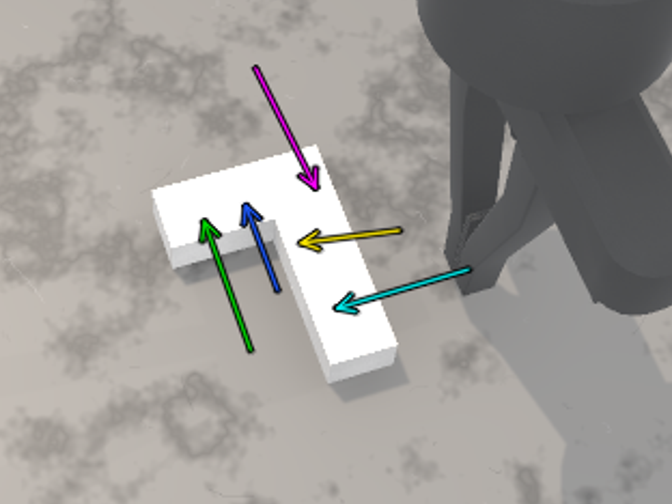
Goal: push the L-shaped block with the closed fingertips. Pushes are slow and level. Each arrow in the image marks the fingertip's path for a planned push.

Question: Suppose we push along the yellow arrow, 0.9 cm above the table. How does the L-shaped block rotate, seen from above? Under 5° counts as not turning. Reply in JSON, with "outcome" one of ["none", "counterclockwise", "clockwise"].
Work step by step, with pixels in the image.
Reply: The push goes from (399, 230) to (301, 242).
In the image, it goes mostly left.
The center of mass is at (287, 246).
The push's line passes through the center of mass.
Pushing left, through the center of mass, slides it with almost no turn.
Answer: {"outcome": "none"}
